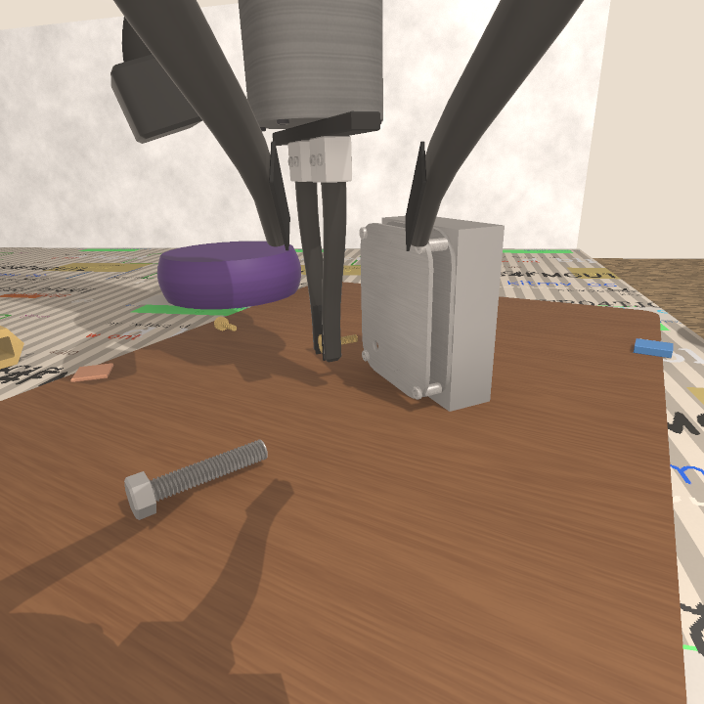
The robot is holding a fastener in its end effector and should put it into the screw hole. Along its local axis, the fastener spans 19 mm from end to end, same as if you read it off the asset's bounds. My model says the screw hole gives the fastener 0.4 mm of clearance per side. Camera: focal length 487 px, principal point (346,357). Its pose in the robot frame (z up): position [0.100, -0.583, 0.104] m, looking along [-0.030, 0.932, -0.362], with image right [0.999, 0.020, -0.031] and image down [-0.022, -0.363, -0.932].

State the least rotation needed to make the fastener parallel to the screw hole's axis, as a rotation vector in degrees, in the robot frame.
[0, 0, 0]

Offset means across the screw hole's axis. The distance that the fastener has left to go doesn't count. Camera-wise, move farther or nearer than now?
Nearer

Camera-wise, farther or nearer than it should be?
Farther

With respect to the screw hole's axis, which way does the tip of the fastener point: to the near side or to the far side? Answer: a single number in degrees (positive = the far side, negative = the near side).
0.0

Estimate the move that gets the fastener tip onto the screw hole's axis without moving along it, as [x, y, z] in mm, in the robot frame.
[2.0, -4.3, -4.1]
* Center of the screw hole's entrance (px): (375,345)
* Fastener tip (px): (356,338)
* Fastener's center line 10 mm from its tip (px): (338,341)
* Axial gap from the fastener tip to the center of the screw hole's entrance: 8.5 mm
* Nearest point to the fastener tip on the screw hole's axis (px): (360,348)
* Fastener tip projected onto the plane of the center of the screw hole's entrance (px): (371,335)
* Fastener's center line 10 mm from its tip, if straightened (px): (338,341)
